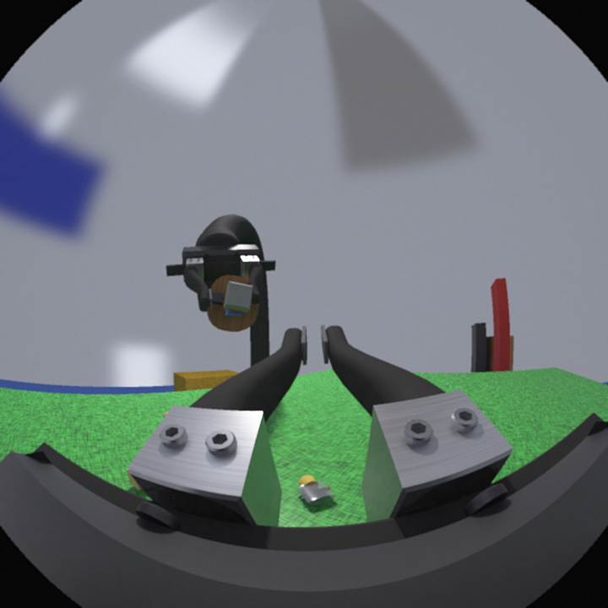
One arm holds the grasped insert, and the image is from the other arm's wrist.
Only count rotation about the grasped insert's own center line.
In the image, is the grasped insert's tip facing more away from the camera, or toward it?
Toward
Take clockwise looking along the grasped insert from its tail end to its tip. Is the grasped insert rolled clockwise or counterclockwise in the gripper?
Counterclockwise
